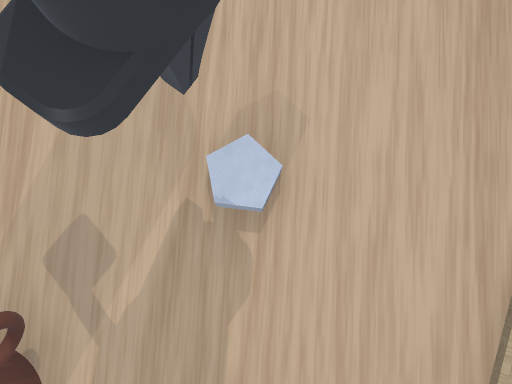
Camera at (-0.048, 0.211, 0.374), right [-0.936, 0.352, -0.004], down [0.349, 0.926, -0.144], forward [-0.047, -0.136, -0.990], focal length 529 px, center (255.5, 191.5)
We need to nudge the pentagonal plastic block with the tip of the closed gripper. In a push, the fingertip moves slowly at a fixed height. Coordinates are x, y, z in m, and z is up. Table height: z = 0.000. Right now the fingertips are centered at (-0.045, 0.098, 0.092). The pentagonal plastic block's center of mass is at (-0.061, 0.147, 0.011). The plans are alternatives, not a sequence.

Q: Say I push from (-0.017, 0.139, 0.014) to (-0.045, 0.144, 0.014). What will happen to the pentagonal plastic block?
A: It slides along with almost no turn.

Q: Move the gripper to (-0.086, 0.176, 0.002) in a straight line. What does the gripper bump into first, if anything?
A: The pentagonal plastic block

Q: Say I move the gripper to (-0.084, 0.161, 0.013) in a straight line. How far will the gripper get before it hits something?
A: About 0.097 m

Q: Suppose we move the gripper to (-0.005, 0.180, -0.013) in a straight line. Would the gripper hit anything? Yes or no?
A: Yes
